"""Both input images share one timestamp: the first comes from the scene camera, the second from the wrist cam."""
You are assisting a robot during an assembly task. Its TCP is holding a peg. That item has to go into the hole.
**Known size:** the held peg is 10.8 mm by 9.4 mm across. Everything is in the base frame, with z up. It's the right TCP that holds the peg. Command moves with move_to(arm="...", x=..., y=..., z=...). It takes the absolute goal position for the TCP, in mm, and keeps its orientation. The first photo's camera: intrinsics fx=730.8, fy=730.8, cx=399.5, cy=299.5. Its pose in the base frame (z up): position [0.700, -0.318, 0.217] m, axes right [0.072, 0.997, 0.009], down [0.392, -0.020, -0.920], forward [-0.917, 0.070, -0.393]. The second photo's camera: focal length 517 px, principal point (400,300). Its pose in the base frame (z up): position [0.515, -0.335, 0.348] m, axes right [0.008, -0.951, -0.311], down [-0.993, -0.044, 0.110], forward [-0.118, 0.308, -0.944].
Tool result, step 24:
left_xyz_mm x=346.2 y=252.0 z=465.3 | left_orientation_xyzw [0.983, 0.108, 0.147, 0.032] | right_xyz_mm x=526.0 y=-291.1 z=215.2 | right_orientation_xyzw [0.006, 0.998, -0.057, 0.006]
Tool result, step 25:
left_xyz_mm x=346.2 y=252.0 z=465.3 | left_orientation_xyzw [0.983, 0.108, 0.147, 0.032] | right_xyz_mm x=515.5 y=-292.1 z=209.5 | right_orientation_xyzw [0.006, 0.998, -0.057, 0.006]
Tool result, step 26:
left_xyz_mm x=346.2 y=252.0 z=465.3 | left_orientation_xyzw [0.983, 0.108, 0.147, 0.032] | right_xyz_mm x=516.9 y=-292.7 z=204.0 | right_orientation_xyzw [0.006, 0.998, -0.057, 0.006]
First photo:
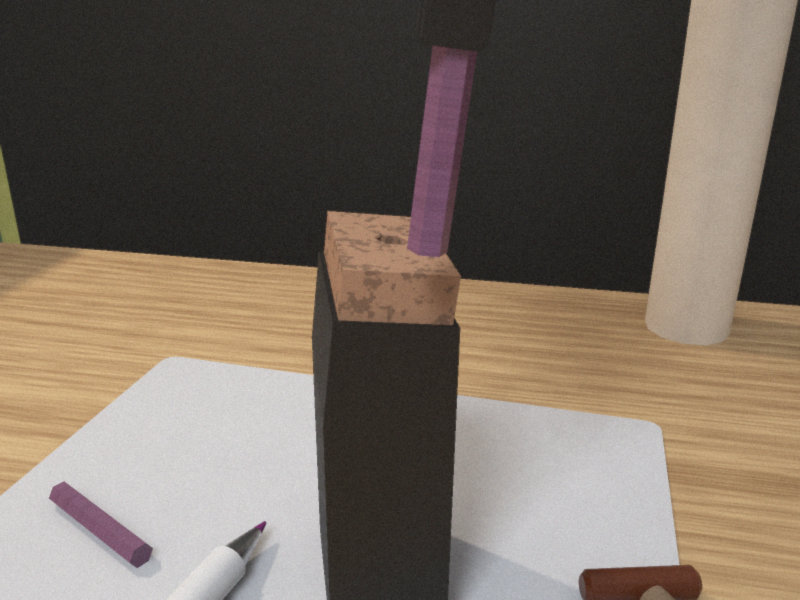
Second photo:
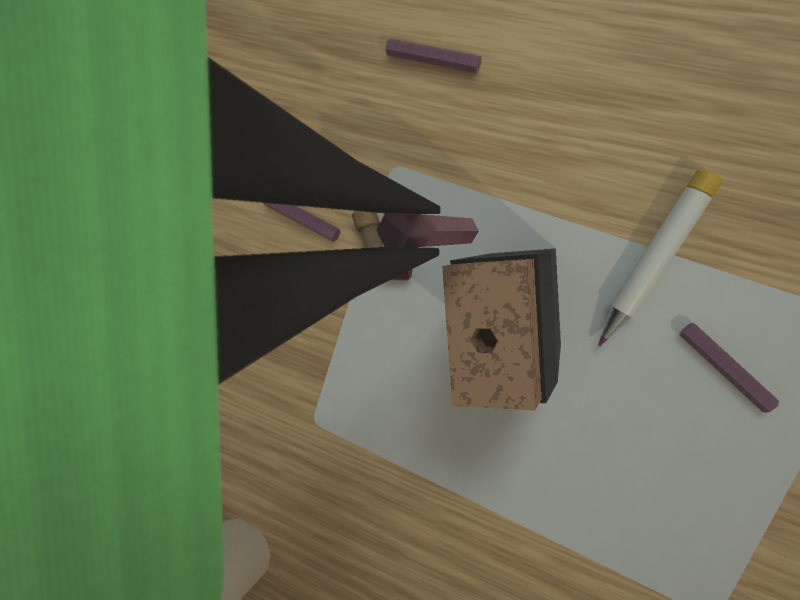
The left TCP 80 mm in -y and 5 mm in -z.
move_to(arm="left", x=346.2, y=172.0, z=460.3)
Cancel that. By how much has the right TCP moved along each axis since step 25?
x=1.4 y=-0.6 z=-5.5
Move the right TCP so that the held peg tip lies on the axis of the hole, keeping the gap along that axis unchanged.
move_to(arm="right", x=472.4, y=-297.7, z=204.1)
